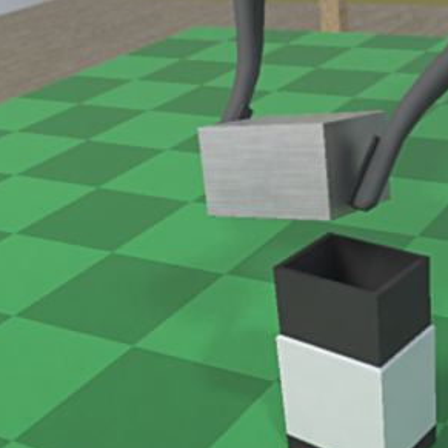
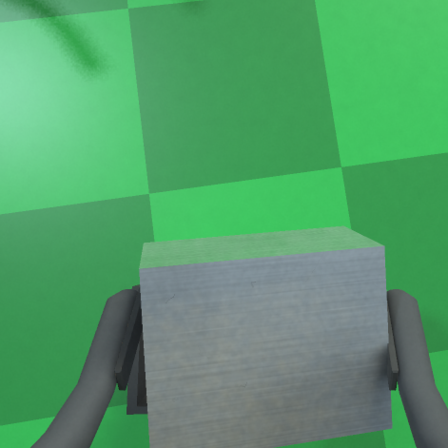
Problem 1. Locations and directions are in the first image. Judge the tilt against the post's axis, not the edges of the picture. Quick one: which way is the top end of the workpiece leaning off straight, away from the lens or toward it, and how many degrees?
Away from the lens, 13°

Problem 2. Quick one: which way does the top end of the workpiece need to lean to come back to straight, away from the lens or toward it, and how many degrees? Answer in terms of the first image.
Toward the lens, 13°

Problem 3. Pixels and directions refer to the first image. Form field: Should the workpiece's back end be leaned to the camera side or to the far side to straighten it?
The back end should be leaned 13° to the camera side.

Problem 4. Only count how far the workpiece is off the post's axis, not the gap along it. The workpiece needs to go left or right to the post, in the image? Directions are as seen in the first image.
Right

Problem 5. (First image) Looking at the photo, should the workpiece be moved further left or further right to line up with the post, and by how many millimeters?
Further right, 11.7 mm

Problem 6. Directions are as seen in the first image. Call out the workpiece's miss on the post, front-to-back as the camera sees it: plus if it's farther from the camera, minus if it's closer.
-2.0 mm
